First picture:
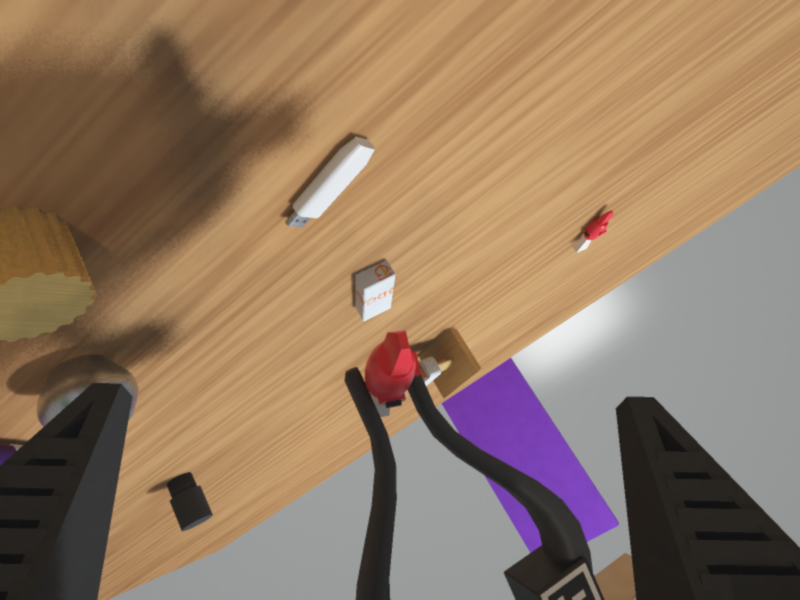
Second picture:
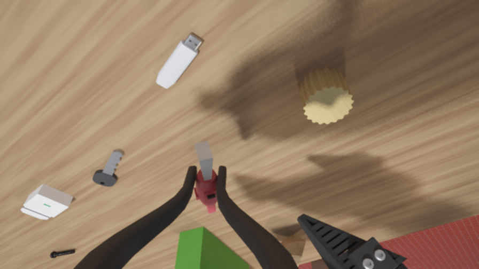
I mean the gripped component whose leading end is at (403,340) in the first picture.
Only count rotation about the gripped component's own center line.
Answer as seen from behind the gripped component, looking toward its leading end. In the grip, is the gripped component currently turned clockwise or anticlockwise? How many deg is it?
anticlockwise, 18°

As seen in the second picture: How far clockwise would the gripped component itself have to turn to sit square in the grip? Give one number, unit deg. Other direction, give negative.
18

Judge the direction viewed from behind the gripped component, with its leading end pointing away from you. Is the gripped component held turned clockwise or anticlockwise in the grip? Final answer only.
anticlockwise

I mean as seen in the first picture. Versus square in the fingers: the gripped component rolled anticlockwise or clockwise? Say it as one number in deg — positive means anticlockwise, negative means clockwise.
-18
